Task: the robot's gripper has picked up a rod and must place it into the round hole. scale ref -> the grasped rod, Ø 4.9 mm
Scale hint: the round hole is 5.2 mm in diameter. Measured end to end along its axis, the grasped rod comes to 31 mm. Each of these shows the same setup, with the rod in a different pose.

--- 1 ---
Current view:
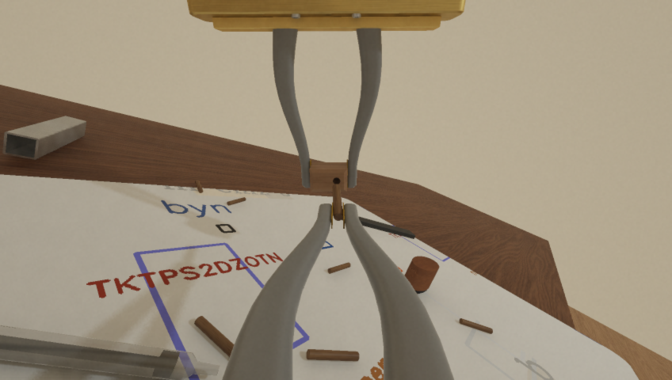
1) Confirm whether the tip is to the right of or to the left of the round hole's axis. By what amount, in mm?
Left, 0.2 mm

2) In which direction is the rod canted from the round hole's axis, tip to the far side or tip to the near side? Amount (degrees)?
Near side, 11°

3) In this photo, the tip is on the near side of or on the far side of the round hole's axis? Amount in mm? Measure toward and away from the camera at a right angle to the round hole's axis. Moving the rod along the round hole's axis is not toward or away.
Near side, 3.3 mm

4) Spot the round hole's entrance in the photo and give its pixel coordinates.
[336, 181]

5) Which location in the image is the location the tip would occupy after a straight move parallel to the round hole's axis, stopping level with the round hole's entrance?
[336, 176]

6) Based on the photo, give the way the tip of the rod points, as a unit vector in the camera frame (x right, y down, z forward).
[-0.04, -0.50, 0.87]

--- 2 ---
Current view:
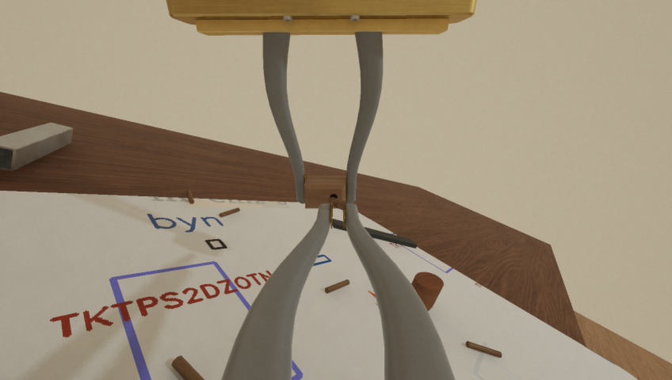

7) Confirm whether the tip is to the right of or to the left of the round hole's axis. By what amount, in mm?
Left, 1.3 mm

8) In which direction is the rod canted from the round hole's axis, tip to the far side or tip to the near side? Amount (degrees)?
Far side, 18°

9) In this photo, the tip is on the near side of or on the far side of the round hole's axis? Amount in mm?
Far side, 0.1 mm

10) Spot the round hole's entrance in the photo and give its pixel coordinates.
[333, 197]

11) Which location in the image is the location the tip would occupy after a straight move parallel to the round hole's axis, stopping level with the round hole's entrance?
[331, 197]

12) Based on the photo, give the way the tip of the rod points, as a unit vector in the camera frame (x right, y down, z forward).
[-0.19, -0.02, 0.98]
